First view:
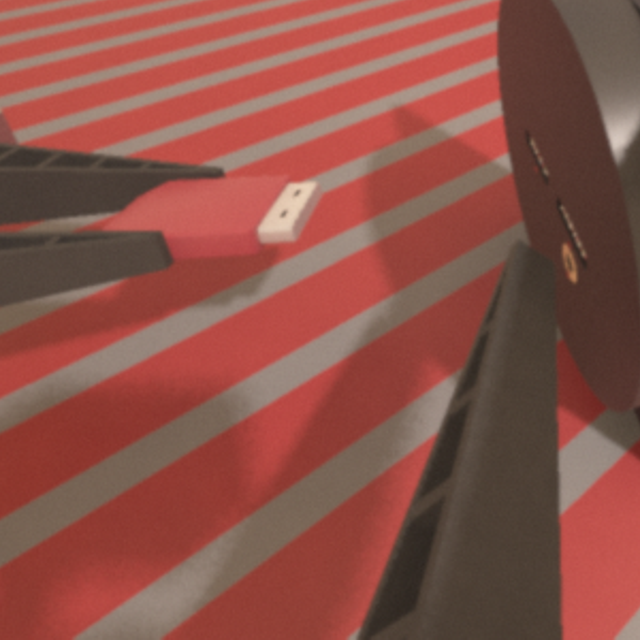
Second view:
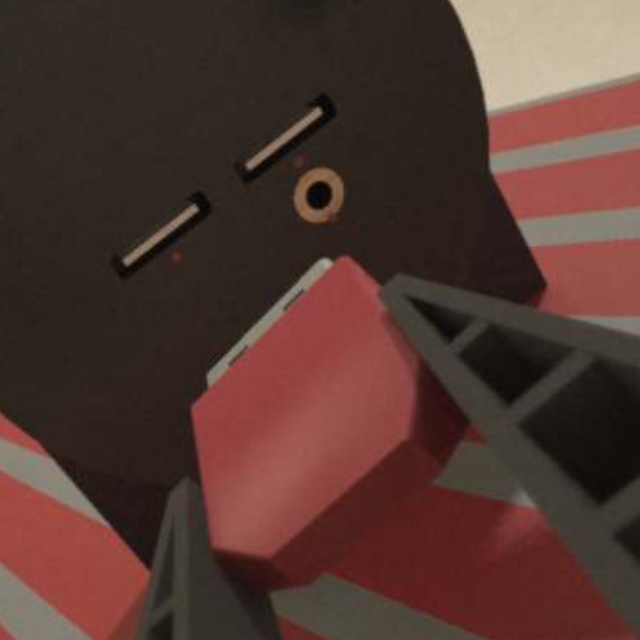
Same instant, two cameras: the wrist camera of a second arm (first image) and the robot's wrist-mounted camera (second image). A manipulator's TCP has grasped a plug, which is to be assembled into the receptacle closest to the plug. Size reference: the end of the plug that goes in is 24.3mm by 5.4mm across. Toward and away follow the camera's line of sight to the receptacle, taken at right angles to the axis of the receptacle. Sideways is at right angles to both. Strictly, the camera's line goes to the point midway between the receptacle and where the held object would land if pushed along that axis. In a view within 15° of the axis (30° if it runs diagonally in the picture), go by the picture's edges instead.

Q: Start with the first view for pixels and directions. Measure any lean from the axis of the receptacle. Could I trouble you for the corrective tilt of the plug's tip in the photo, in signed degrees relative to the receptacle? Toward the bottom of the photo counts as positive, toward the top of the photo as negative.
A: -10.0°
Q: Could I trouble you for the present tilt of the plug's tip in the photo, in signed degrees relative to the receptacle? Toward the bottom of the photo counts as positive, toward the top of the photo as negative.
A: +10.0°
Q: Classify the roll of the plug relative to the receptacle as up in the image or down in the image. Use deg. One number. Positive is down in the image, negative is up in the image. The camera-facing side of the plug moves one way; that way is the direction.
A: -13.7
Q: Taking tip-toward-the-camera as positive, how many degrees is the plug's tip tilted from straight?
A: 9.2 degrees
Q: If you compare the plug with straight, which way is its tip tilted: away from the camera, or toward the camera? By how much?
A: Toward the camera, 9.2 degrees
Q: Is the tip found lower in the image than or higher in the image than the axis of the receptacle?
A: lower
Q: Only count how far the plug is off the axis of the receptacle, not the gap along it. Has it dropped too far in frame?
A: Yes
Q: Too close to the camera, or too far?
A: Too far.
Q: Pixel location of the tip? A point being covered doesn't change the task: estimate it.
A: (308, 209)
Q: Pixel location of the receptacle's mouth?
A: (536, 155)
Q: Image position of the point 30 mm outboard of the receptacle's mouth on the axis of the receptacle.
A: (443, 176)
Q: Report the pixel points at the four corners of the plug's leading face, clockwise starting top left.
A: (319, 180), (322, 195), (295, 243), (290, 227)
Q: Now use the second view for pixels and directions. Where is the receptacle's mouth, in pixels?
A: (161, 235)
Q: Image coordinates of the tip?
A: (274, 329)
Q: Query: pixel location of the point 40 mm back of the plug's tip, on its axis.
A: (332, 466)
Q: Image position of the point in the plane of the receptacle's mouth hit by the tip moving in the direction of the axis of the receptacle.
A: (161, 257)
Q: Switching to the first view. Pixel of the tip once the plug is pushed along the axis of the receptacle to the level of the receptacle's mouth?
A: (533, 158)
